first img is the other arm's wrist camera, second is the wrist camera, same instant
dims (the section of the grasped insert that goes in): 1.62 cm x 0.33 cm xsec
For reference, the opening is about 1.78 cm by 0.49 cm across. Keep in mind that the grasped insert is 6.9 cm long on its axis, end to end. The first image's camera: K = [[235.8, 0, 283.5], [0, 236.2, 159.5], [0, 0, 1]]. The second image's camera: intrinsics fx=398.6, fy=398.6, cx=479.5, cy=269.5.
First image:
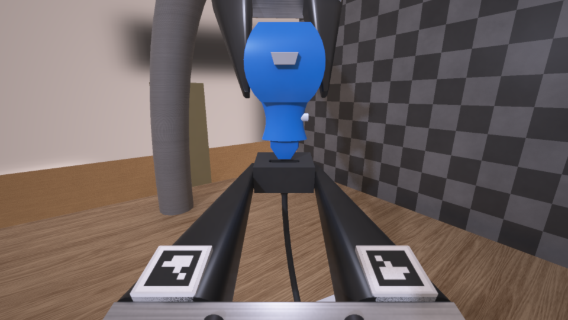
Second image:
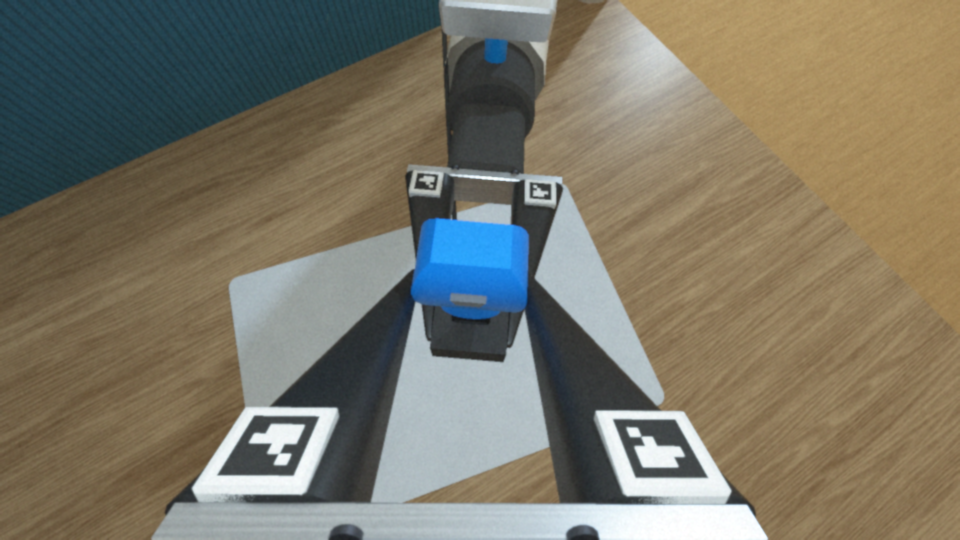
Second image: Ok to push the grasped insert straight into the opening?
Yes. It's lined up and straight, so guide it straight in.
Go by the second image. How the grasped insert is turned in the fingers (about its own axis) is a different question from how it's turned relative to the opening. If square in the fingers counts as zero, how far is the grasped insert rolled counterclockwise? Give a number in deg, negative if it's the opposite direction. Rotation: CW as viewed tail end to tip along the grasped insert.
-4
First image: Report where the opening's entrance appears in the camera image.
[284, 160]
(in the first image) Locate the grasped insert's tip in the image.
[284, 158]
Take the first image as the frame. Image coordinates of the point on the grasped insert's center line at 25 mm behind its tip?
[284, 115]
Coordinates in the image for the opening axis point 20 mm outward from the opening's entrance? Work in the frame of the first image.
[284, 127]
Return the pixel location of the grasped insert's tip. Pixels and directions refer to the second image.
[470, 316]
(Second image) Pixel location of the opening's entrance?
[470, 318]
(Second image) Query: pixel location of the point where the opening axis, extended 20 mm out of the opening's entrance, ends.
[471, 303]
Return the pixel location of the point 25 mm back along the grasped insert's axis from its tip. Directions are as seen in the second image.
[471, 296]
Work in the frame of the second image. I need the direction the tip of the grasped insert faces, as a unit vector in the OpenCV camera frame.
[-0.03, 0.43, 0.90]
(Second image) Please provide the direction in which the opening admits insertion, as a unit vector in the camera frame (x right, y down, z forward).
[-0.03, 0.43, 0.90]
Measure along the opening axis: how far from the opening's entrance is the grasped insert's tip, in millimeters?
1.5 mm
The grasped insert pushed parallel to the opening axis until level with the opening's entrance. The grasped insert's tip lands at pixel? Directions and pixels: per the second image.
[470, 317]
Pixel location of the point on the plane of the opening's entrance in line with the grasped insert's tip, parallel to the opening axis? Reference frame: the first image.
[284, 161]
